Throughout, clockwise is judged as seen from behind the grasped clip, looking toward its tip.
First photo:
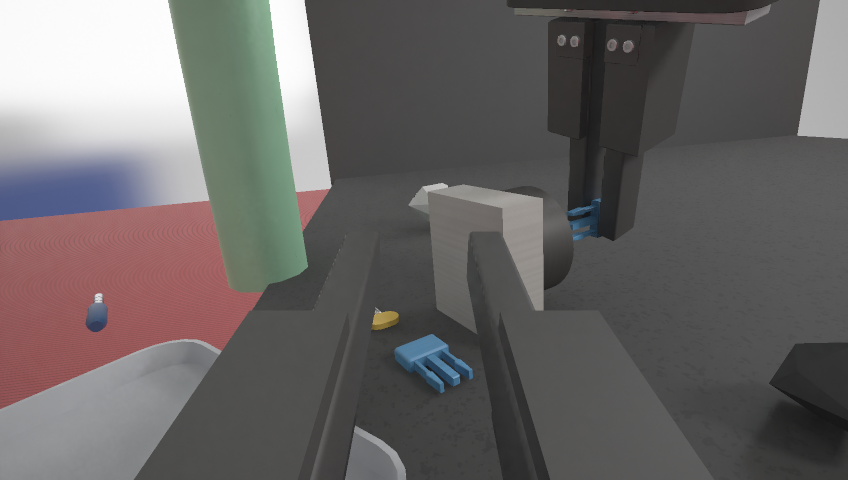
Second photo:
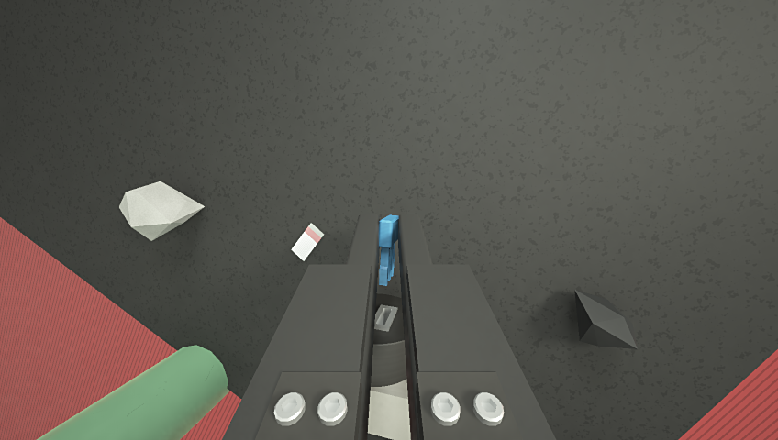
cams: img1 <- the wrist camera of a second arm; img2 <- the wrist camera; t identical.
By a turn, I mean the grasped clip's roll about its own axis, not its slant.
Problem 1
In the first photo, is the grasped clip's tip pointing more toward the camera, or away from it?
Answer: toward
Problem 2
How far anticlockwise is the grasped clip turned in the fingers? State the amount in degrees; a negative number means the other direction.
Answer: -13.0
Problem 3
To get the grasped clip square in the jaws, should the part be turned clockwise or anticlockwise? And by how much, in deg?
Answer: 13.0 degrees anticlockwise
